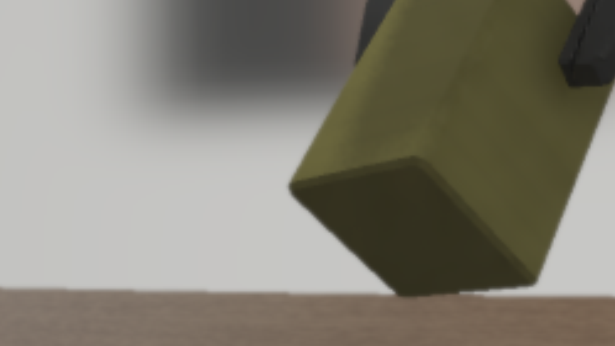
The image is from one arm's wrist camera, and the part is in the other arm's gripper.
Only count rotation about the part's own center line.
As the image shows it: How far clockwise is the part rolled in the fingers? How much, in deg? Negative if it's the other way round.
-15
